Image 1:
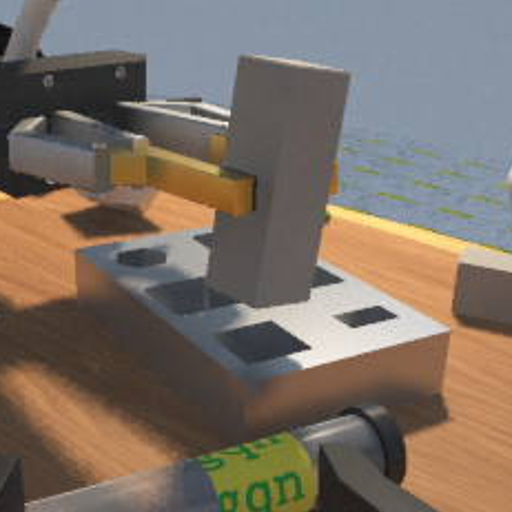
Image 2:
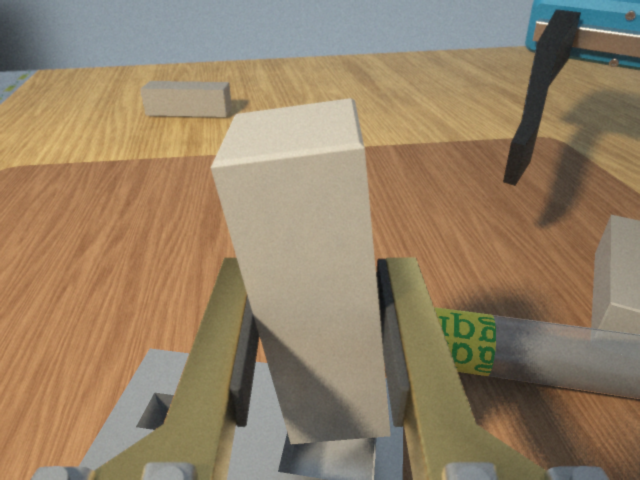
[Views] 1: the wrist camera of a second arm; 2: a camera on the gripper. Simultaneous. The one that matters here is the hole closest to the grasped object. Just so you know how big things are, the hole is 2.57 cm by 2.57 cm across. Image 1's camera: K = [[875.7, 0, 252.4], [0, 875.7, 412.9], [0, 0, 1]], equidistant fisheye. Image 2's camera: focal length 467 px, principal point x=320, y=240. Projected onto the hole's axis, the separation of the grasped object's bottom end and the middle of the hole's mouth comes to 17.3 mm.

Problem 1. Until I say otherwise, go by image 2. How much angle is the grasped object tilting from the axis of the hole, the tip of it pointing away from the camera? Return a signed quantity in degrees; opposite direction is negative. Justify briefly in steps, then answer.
If it were straight, the grasped object would be seen about 37° from end-on
It's seen about 38° from end-on
Its top leans 38 - 37 = 1° further from the camera, so its tip points nearer to the camera
Final answer: -1
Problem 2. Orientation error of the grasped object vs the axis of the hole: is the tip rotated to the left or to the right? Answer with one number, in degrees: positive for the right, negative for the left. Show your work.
Tip at x=339, y=400
50 mm back along its center line: x=311, y=245
If it were straight, that would be at x=344, y=245
The difference has a component of 33.4 px to the left
At about 4.86 px/mm, that's 33.4 / 4.86 = 6.9 mm
Its top leans asin(6.9 / 50) = 8° that way, so its tip points to the right
Final answer: 8
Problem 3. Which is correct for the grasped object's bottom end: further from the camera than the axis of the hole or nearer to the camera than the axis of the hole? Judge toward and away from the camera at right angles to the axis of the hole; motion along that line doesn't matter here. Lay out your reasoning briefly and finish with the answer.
Image 2: tip at x=339, y=400, hole at x=331, y=435
Image 1: tip at x=256, y=293, hole at x=260, y=341
Let g be the gap along the axis, d the offset away from image 2's camera, and s the offset to the right in image 2
s ≈ 1.8 mm
In image 2 it looks 8.7 mm out along the axis: 0.54 g + 0.84 d - 0.01 s = 8.7
In image 1 it looks 15.4 mm out along the axis: 0.9 g - 0.33 d - 0.28 s = 15.4
Solving: g = 17.4 mm, d = -0.8 mm
Final answer: Nearer
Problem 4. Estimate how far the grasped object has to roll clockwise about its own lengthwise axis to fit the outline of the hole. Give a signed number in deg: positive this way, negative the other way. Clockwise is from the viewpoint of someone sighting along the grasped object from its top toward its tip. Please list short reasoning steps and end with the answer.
Across its tip, its midline runs from x=296, y=403 to x=382, y=396
Matched to the hole, that would run from x=297, y=398 to x=382, y=402
So it's rolled about 9° anticlockwise
Final answer: 9
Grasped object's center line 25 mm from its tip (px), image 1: x=269, y=220
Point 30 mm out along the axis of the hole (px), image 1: x=264, y=257
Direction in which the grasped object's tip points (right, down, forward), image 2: [0.14, 0.83, 0.55]
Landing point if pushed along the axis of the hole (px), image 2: x=337, y=438
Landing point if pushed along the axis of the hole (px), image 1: x=254, y=341
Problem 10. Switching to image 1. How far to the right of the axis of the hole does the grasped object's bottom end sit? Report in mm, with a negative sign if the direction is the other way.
-1.9
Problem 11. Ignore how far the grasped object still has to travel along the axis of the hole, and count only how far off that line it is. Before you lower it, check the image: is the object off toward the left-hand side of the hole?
Yes
